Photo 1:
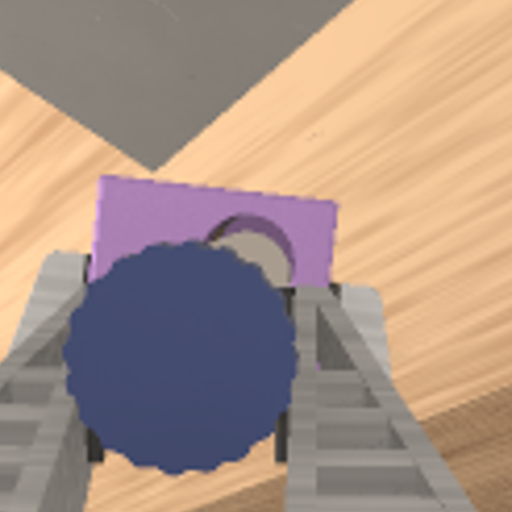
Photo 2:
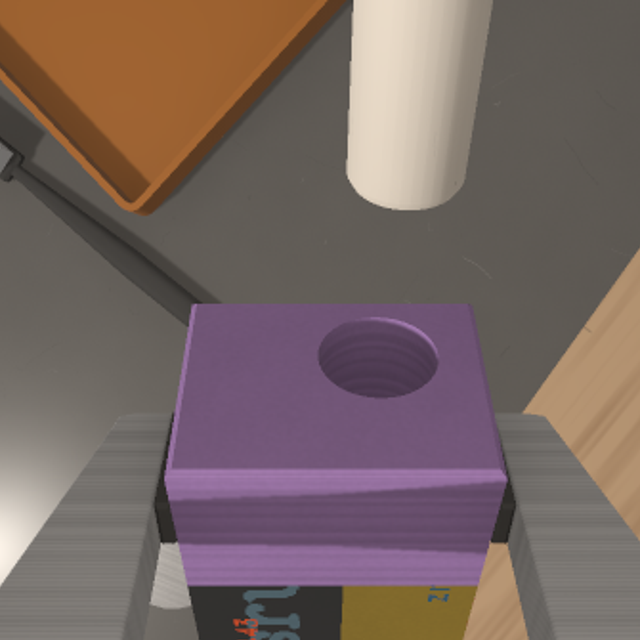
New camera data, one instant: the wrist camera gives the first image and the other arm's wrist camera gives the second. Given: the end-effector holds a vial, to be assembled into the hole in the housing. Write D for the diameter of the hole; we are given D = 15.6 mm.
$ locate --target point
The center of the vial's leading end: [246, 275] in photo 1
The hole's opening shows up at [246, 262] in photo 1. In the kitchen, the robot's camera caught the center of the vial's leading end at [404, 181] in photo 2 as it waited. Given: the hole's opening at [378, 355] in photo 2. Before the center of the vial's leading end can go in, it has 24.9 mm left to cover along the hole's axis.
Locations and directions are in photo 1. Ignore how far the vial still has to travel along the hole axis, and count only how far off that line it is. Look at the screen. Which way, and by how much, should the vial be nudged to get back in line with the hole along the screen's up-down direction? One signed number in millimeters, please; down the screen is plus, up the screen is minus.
-0.6 mm
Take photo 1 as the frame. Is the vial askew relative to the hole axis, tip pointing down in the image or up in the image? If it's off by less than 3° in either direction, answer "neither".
neither
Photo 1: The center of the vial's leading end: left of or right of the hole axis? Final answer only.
Right
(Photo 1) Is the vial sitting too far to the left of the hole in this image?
No
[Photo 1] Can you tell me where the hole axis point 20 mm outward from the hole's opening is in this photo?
[239, 268]
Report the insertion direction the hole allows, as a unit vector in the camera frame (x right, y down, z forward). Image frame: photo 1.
[0.00, -0.10, 0.99]
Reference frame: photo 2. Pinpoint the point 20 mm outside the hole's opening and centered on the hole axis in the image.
[388, 219]
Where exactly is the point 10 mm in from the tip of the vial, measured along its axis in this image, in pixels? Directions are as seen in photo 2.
[414, 86]
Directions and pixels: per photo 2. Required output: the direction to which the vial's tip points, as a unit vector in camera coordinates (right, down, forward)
[-0.01, 0.66, 0.75]
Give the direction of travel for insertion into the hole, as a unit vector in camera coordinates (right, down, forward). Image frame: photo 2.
[0.00, 0.66, 0.75]
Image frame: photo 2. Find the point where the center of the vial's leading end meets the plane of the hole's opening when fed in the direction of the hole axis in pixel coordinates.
[388, 358]
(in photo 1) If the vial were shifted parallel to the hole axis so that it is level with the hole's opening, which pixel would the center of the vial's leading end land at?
[254, 266]
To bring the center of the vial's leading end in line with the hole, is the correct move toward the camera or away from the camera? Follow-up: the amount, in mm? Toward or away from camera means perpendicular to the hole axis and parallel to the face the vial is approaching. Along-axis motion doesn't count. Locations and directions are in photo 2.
Away, 0.3 mm
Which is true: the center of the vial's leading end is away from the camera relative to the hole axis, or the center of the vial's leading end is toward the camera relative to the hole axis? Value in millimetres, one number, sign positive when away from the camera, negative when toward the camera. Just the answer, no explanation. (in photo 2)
-0.3
